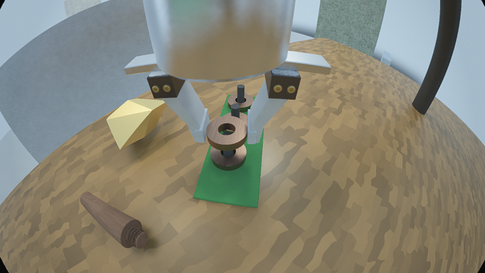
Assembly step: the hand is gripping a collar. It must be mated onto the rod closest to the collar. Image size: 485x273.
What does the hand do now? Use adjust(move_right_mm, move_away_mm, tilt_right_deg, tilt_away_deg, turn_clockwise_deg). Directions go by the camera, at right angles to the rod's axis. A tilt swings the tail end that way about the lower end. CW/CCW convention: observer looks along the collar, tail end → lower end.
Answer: adjust(0.0, -0.3, 0, 0, 0)
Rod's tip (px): (227, 136)
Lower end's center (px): (227, 135)
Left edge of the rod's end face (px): (221, 136)
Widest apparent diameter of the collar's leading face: 40 px
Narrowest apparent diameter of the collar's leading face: 29 px
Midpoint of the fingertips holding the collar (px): (227, 131)
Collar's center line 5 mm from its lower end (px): (226, 131)
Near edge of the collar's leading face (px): (228, 151)
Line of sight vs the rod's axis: 44°
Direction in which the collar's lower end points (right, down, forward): [-0.02, 0.71, 0.71]
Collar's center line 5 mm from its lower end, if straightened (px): (226, 131)
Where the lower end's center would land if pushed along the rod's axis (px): (227, 135)
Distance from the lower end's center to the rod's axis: 0 mm
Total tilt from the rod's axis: 0°
